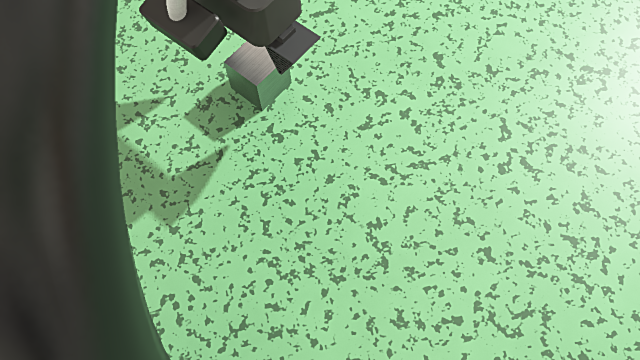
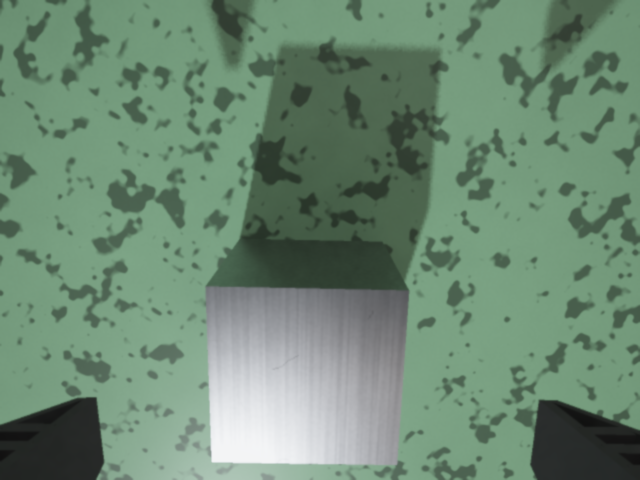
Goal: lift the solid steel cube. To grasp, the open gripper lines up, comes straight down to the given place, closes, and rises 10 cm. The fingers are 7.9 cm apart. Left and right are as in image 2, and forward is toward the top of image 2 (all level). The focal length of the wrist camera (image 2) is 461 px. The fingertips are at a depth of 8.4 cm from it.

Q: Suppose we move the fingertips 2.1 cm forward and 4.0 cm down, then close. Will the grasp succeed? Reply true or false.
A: true
